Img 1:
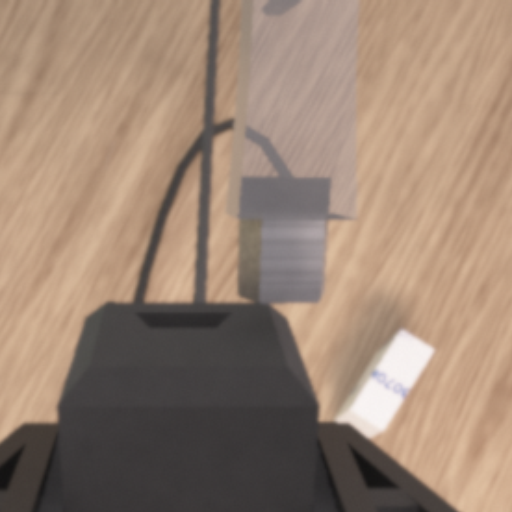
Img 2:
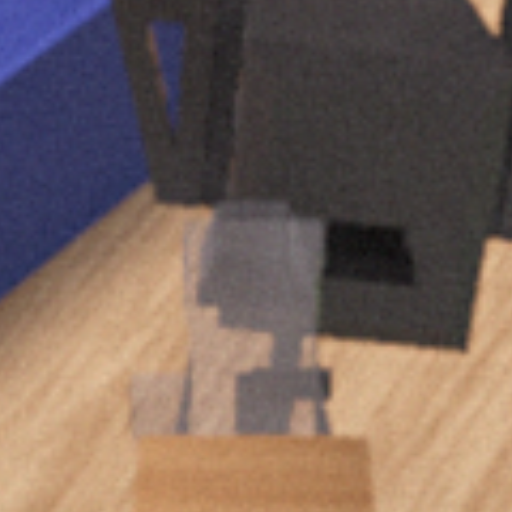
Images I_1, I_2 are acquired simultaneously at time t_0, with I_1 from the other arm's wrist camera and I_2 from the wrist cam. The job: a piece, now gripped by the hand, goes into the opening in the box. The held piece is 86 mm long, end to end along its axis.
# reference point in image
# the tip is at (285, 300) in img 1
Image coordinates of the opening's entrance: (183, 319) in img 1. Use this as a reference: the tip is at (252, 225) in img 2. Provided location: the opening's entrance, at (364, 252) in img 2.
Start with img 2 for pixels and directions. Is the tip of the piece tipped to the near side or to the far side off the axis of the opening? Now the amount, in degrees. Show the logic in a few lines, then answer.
If it were straight, the piece would be seen about 15° from end-on
It's seen about 22° from end-on
Its tail end leans 22 - 15 = 7° to the far side, so its tip points to the near side
So: 7 deg to the near side
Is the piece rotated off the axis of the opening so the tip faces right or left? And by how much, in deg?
2 deg right
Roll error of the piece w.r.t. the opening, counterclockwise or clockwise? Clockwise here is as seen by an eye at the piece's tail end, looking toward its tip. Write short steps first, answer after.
Across its tip, its midline runs from (200, 224) to (303, 225)
Matched to the opening, that would run from (200, 219) to (303, 230)
So it's rolled about 6° counterclockwise
So: counterclockwise
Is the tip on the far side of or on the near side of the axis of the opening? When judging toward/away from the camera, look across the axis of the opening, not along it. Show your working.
Img 2: tip at (252, 225), opening at (364, 252)
Img 1: tip at (285, 300), opening at (183, 319)
Let g be the gap along the axis, d the offset away from img 2's camera, and s the offset to the right in img 2
s ≈ -7.8 mm
In img 2 it looks -3.9 mm out along the axis: 0.28 g + 0.96 d + 0.09 s = -3.9
In img 1 it looks 1.7 mm out along the axis: 0.95 g + 0.3 d - 0.09 s = 1.7
Solving: g = 2.3 mm, d = -4.0 mm
So: near side
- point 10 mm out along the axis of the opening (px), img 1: (183, 202)
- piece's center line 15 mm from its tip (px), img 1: (293, 107)
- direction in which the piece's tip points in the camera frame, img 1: [-0.01, 0.94, 0.34]
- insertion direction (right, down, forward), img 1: [-0.02, 0.89, 0.46]
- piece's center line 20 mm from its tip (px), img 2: (252, 350)
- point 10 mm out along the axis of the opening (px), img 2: (374, 293)
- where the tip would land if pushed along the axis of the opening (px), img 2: (251, 216)
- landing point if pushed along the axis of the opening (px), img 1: (283, 326)
